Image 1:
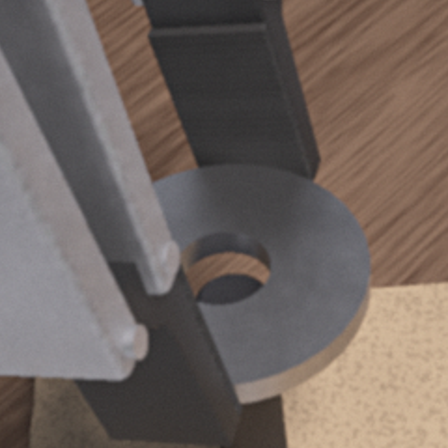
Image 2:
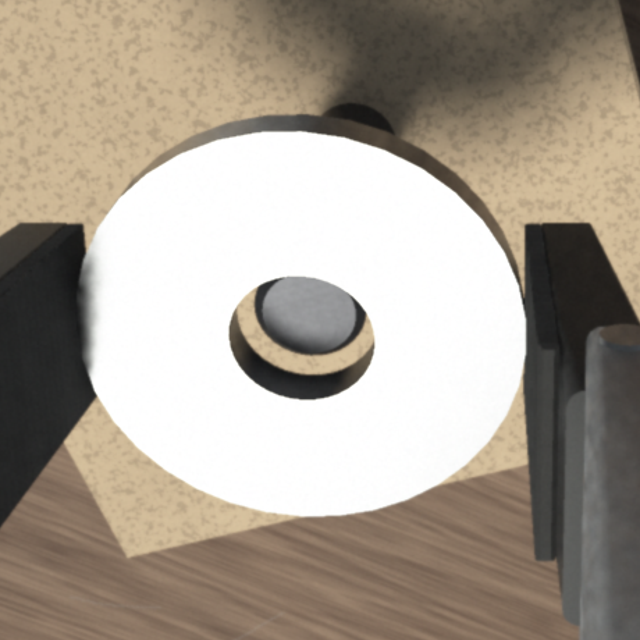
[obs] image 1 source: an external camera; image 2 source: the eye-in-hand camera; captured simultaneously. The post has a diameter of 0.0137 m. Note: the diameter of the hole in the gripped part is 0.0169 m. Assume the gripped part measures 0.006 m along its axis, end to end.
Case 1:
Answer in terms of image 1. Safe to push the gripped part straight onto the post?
Yes. It's lined up and straight, so push it straight on.
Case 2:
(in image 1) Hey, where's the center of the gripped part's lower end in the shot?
(225, 288)
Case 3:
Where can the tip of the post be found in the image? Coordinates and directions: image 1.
(231, 297)
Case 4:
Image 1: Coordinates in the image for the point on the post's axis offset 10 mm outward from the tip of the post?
(226, 259)
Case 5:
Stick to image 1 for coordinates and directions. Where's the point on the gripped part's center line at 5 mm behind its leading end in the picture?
(222, 269)
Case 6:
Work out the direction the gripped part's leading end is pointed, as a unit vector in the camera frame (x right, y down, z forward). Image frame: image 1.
[0.08, 0.65, 0.76]
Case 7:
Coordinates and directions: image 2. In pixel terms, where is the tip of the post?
(309, 313)
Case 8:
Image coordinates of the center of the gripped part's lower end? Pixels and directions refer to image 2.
(308, 314)
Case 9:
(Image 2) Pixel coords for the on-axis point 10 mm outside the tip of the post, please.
(297, 359)
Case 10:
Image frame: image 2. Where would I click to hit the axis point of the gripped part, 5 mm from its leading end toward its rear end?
(302, 337)
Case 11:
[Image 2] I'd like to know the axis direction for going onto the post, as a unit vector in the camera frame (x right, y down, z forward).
[0.00, -0.44, 0.90]
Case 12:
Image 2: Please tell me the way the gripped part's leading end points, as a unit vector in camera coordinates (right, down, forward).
[0.00, -0.44, 0.90]
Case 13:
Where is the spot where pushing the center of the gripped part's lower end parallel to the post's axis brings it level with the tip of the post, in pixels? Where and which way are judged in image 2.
(310, 306)
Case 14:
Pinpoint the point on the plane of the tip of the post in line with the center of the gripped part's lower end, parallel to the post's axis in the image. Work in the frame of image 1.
(226, 295)
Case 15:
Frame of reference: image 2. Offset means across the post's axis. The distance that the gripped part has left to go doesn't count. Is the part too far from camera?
No
